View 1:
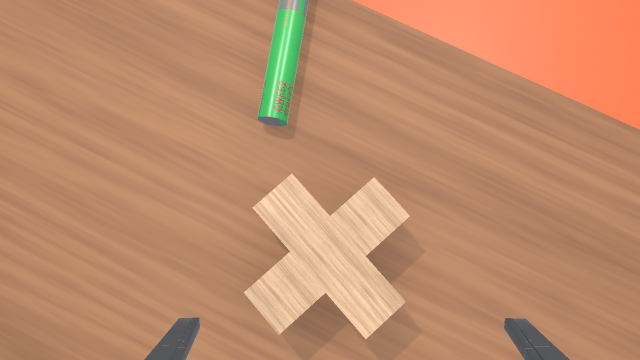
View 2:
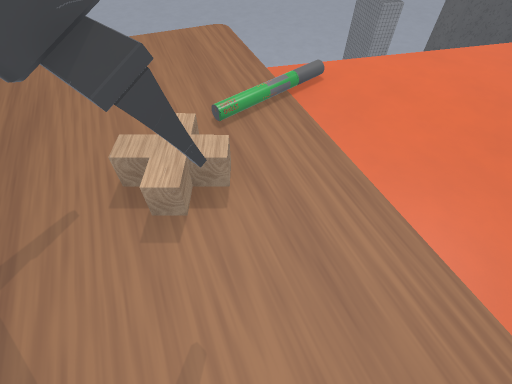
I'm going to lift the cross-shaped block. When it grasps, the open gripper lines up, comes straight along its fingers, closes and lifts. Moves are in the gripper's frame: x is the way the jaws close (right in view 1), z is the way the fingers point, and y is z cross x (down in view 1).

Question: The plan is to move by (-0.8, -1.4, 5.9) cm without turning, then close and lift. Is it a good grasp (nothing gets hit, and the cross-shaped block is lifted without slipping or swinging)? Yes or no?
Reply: Yes
